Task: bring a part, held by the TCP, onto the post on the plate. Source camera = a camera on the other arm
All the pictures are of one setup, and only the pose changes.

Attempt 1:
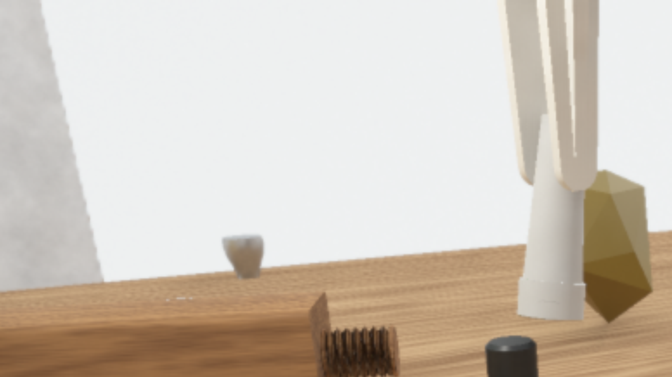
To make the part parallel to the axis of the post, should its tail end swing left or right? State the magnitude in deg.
7° left
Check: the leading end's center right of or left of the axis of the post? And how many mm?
10.3 mm right
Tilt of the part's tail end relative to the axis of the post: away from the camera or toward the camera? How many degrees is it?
7° away
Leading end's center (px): [550, 317]

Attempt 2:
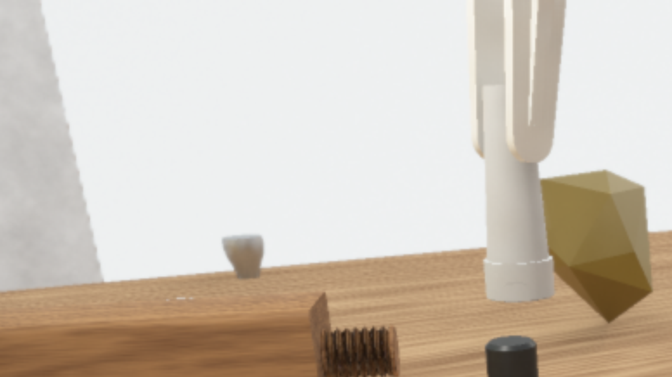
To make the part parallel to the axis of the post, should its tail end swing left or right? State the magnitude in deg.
0°
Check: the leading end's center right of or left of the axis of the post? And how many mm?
3.3 mm right
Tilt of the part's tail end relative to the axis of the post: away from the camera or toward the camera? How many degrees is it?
1° away
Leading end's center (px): [520, 296]

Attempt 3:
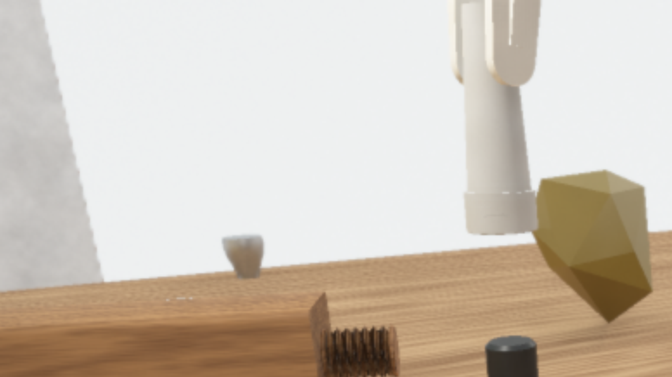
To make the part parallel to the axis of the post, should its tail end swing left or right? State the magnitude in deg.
0°
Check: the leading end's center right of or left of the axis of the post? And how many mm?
0.0 mm
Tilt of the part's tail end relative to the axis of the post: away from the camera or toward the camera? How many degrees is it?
0°
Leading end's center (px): [502, 230]

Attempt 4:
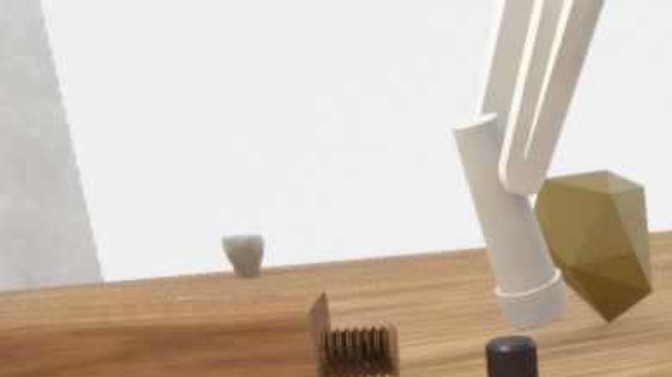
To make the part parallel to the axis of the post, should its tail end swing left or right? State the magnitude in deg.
14° right
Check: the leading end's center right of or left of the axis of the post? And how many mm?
7.5 mm right
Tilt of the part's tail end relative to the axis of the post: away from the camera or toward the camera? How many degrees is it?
10° toward
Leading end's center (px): [538, 314]

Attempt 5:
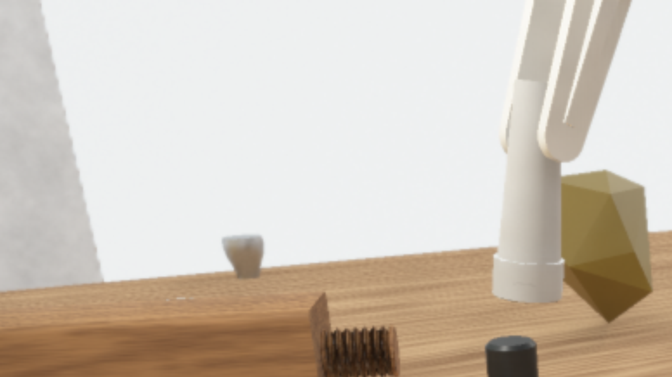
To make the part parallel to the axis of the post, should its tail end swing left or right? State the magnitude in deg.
7° left
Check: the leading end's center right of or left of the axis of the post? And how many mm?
4.8 mm right
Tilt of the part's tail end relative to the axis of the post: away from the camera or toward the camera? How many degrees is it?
2° toward
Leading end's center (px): [527, 295]

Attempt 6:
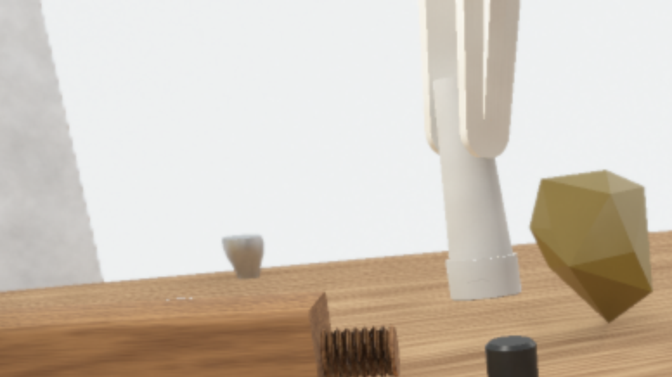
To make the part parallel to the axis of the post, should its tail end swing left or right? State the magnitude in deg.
3° right
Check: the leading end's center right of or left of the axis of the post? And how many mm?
4.9 mm left
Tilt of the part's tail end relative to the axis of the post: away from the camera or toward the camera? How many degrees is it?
5° away
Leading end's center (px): [486, 296]

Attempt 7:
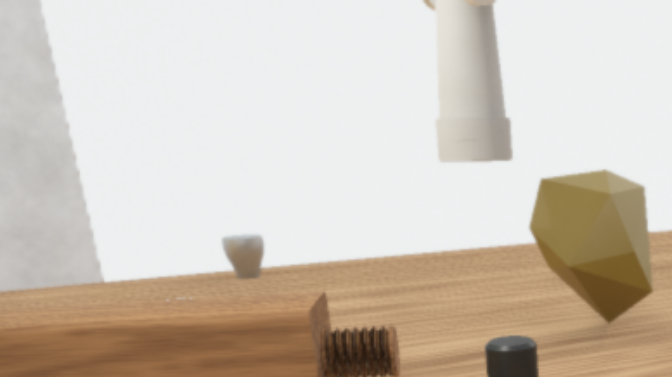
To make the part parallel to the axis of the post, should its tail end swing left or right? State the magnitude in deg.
0°
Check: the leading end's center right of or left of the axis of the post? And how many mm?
4.8 mm left
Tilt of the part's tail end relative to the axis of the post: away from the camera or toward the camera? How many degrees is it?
1° away
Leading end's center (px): [476, 160]

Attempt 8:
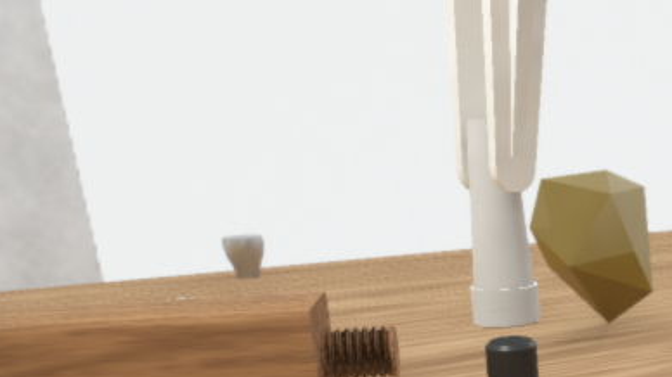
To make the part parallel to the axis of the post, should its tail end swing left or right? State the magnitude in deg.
1° right
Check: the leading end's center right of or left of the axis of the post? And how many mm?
0.4 mm left
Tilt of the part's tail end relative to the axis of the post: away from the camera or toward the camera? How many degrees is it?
2° away
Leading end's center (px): [507, 321]
